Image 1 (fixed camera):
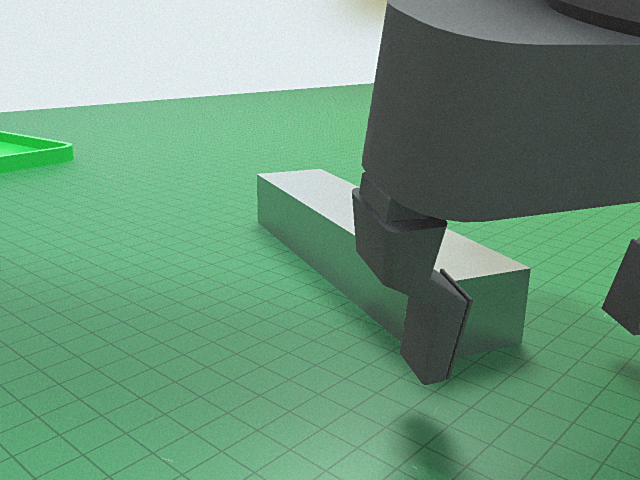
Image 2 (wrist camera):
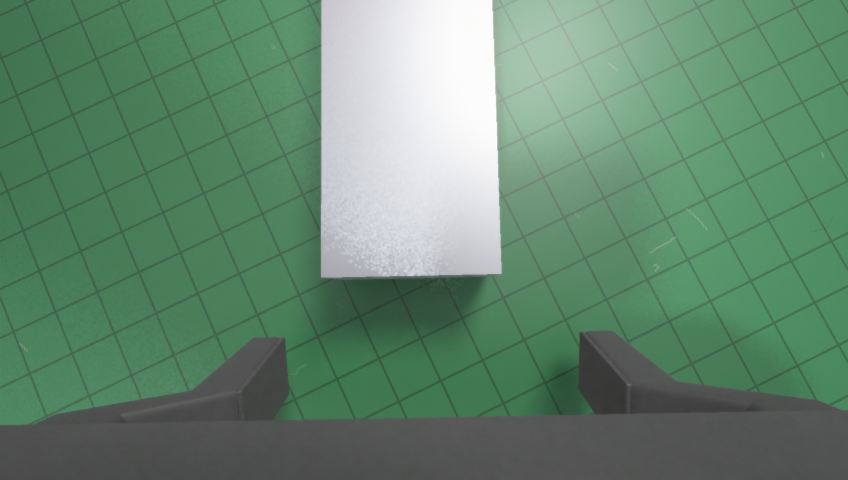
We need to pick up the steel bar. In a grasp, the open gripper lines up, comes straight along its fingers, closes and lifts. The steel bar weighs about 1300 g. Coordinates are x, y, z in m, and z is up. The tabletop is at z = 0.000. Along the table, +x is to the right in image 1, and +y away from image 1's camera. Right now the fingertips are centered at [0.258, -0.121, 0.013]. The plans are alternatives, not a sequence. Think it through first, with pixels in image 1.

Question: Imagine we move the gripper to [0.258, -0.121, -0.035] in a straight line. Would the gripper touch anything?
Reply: Path of the gripper's tip: [532, 340] to [515, 477]
Height above the table: 0.013 m to -0.035 m
After 0.012 m, a finger hits the table at [445, 417].
Answer: Yes

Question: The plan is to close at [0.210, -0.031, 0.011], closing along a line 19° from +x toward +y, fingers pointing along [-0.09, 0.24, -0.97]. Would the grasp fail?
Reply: Open fingertips: [276, 257] and [422, 241]
Their height above the table: 0.011 m
Way in: clear.
The fingers overlap it by 0.019 m from their tips.
Width at the pads: 0.037 m
Once gripped, the pads press on it head-on.
Weight: about 1300 g
Center of mass: [359, 239]
The pads can hold that.
Answer: No
